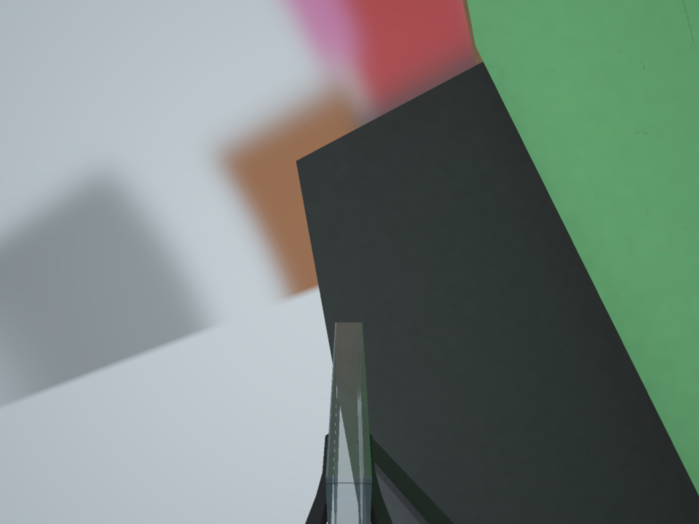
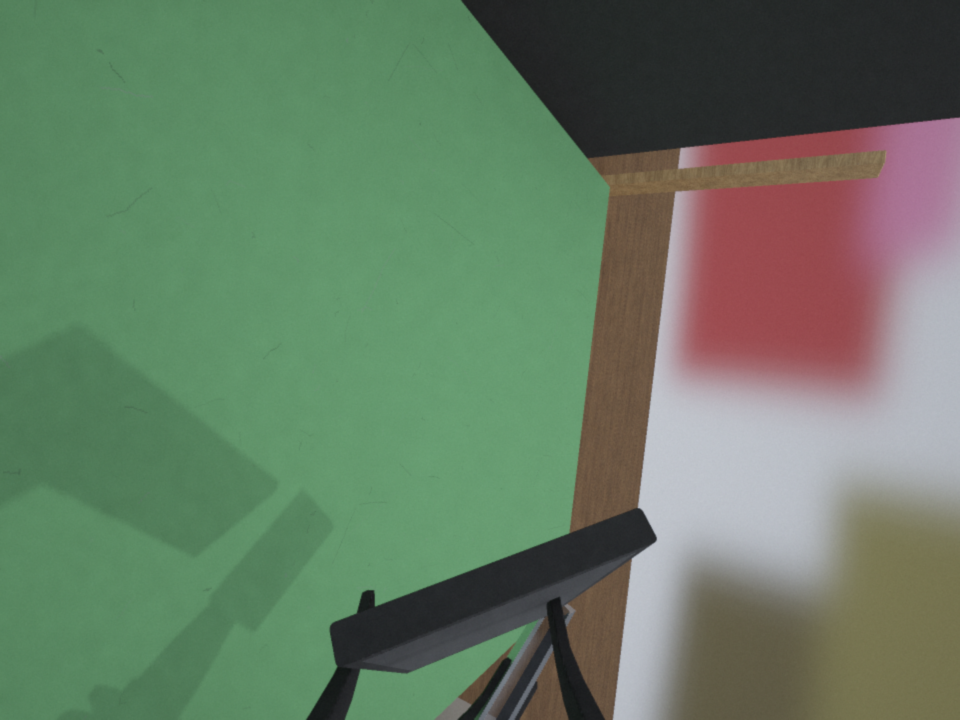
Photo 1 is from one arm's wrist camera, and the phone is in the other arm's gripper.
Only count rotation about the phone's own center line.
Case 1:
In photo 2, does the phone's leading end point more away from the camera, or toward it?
away
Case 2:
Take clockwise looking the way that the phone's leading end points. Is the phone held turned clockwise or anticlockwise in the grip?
anticlockwise
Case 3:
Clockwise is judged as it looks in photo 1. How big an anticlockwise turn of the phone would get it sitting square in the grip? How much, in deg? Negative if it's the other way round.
21
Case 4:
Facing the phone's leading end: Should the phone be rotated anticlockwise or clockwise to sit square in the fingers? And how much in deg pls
anticlockwise, 21°
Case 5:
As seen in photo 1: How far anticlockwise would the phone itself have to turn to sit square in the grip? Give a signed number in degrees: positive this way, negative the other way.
21
